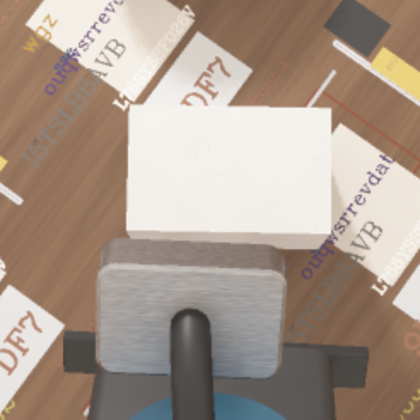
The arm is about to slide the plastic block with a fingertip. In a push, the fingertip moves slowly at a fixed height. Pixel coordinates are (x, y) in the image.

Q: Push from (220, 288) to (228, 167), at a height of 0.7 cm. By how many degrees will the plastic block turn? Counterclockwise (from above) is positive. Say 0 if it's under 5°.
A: 0

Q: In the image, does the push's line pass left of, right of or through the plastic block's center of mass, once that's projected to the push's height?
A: Through it

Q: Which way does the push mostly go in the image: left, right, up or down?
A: up
